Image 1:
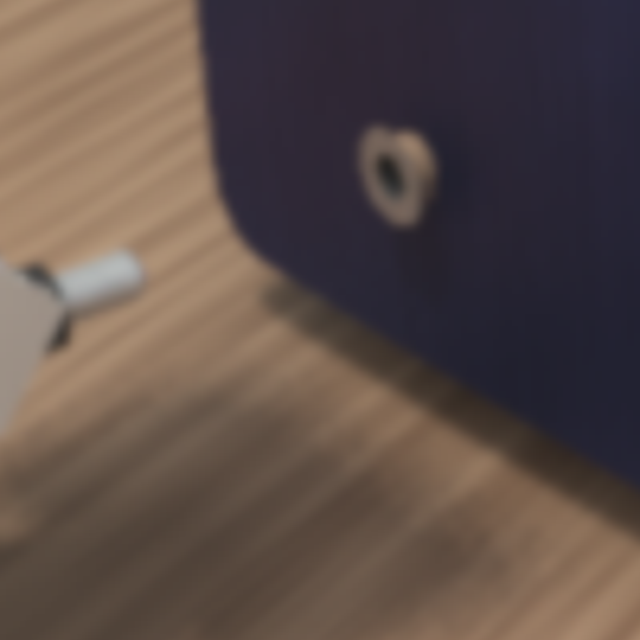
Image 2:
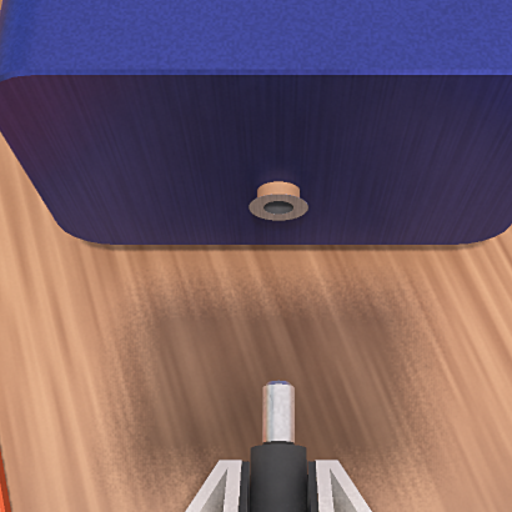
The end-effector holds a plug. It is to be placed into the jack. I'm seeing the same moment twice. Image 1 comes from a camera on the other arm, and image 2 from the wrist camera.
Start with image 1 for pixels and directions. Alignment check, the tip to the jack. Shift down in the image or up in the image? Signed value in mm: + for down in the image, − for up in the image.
0.0
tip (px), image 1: (136, 272)
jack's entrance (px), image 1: (390, 177)
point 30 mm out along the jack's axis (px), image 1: (168, 260)
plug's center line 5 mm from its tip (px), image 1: (97, 287)
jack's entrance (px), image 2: (278, 207)
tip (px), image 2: (278, 383)
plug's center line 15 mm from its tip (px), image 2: (278, 473)
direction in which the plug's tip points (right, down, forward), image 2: [0.00, -0.90, 0.44]
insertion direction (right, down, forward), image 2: [0.00, -0.90, 0.44]
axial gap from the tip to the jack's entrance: 34.2 mm
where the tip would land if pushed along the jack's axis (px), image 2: (278, 207)
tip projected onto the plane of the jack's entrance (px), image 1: (390, 177)
